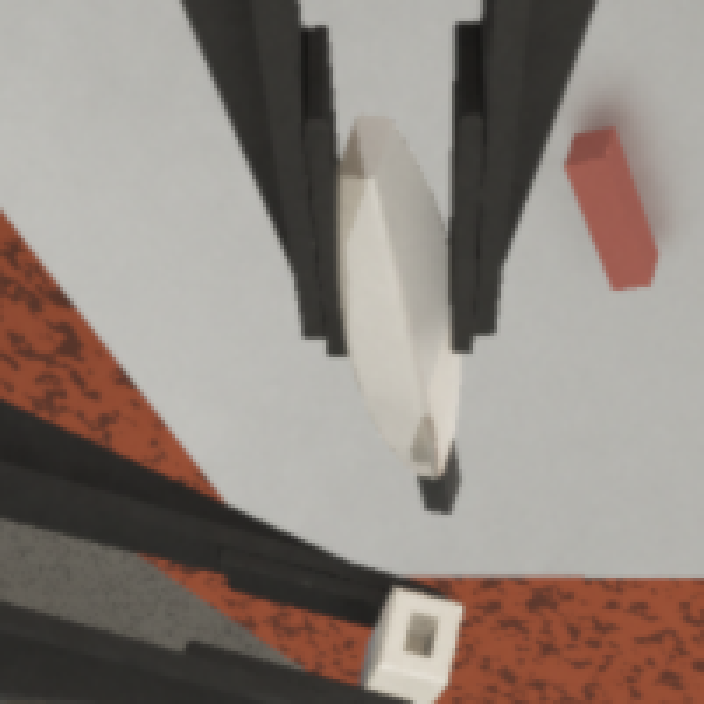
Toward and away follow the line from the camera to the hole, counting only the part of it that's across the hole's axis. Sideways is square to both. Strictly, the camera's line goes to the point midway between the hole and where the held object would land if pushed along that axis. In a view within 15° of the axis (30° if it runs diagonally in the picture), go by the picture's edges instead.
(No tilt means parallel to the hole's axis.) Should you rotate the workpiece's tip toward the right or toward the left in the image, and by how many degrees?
Toward the left, 21°
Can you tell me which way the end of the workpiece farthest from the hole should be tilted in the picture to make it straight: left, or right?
Right
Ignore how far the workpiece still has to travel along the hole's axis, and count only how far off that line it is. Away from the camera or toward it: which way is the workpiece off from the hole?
away
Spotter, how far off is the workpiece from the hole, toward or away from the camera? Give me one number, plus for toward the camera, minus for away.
-16.3 mm
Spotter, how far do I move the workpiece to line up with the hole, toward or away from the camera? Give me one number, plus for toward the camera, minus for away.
+16.3 mm
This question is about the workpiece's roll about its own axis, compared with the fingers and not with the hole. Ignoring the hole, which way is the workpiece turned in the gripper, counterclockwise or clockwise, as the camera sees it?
It's turned clockwise in the gripper.
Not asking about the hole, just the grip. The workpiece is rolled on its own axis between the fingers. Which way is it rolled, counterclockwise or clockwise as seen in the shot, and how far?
Clockwise, 17°
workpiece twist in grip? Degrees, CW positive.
+17°
